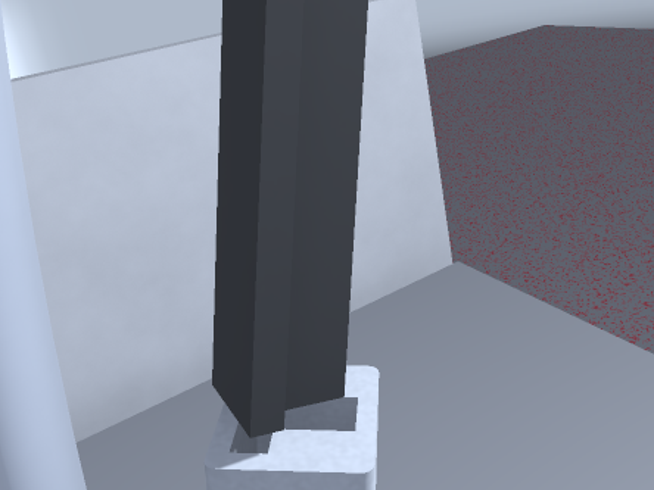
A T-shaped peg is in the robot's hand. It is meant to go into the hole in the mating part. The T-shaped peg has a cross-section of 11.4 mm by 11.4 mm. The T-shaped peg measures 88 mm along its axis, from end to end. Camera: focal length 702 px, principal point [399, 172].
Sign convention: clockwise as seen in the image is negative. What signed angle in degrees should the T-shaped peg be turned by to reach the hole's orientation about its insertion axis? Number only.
-31
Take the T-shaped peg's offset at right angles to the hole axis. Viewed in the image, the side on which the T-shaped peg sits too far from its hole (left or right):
Left
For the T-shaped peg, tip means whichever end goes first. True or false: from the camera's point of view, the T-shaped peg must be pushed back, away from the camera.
False
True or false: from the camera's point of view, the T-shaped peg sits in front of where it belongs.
False
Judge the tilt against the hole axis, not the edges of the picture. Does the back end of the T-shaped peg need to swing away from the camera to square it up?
No
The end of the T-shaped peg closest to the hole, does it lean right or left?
It leans left.
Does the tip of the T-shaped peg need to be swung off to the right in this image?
Yes.
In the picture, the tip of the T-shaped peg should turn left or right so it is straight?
right
